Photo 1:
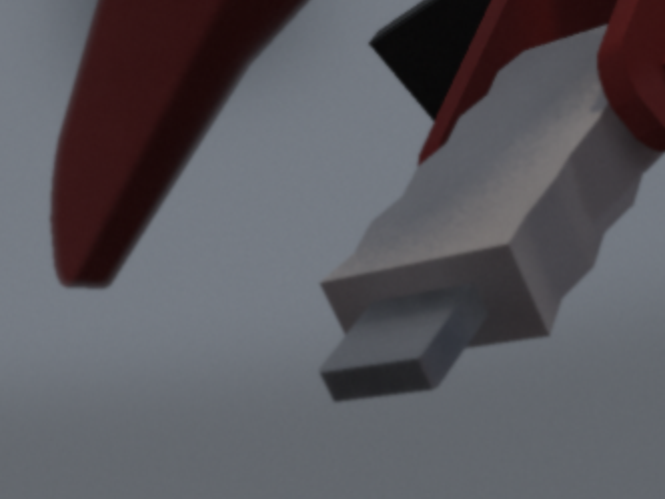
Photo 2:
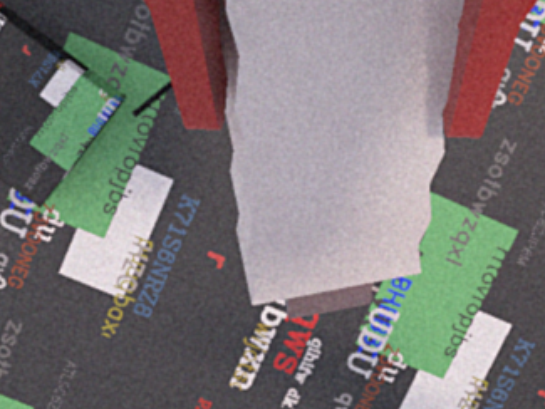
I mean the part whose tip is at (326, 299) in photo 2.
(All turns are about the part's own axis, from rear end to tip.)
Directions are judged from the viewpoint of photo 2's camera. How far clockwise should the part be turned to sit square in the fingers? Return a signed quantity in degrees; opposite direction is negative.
14
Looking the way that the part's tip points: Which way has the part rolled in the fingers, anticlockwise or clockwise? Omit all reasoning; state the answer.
Anticlockwise
